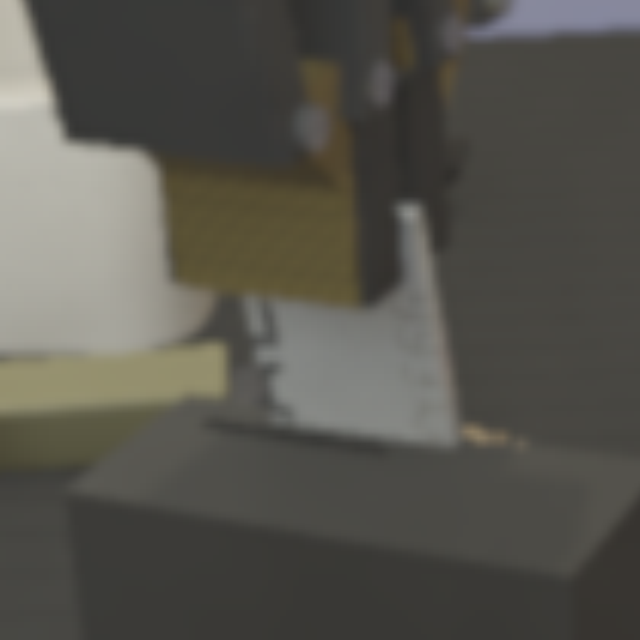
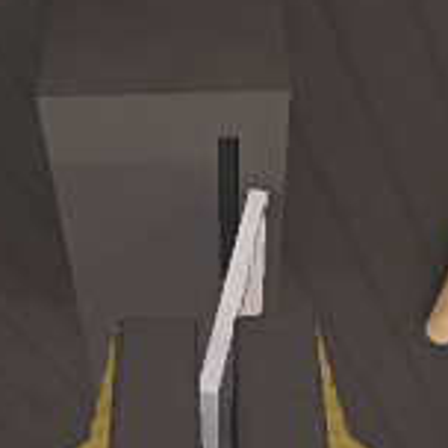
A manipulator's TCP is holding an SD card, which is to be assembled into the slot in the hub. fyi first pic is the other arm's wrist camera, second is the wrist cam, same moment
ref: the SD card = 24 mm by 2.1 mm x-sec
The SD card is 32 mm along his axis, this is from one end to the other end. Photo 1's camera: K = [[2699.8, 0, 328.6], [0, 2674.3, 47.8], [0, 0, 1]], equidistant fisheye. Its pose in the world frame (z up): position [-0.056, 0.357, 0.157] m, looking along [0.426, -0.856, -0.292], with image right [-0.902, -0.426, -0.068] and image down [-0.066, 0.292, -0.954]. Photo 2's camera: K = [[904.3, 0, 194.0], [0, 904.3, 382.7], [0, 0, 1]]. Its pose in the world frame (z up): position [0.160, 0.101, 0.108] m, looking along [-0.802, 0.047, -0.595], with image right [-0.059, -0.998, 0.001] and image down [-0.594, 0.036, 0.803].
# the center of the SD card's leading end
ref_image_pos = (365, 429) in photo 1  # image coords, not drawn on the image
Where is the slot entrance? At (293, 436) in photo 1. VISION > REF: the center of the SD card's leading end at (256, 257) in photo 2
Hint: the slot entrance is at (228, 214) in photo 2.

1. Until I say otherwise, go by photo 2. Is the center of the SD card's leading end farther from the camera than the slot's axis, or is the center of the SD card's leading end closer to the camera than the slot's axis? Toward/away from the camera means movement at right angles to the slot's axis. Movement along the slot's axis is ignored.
farther
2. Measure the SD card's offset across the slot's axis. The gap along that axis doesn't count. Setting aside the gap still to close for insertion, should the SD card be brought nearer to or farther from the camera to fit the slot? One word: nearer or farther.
nearer
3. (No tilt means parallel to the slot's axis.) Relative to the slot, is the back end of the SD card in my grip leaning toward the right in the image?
No
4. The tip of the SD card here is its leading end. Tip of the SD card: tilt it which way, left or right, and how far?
12.0° to the left
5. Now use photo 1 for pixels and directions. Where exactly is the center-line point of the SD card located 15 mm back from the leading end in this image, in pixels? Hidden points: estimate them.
(344, 326)
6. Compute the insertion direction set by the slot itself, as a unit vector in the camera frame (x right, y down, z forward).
[0.07, 0.95, 0.29]
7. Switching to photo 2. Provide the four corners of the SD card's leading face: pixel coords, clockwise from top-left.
(250, 188), (266, 190), (261, 317), (247, 315)
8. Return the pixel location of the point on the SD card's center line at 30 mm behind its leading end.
(212, 439)
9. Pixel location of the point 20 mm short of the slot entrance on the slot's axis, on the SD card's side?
(232, 333)
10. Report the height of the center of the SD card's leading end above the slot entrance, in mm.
0.4 mm
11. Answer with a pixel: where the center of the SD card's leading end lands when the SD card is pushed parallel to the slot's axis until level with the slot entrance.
(256, 255)
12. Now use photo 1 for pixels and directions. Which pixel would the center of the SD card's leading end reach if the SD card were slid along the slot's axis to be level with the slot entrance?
(365, 432)
